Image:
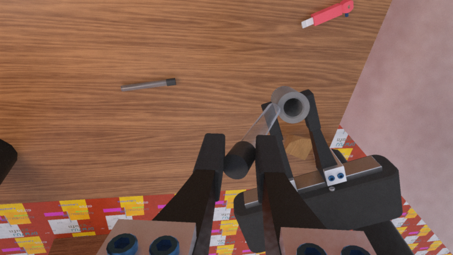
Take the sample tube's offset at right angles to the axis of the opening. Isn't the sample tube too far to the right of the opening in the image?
No
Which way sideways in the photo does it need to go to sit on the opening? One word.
right
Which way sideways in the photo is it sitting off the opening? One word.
left
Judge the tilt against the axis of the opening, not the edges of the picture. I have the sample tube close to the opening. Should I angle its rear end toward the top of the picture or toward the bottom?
Top
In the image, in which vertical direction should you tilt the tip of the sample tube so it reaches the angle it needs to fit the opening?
Down
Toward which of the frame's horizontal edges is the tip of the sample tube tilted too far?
Toward the top edge
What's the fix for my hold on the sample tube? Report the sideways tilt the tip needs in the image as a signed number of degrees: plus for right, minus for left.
-17°
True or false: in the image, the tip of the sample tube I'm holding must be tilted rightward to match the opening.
False
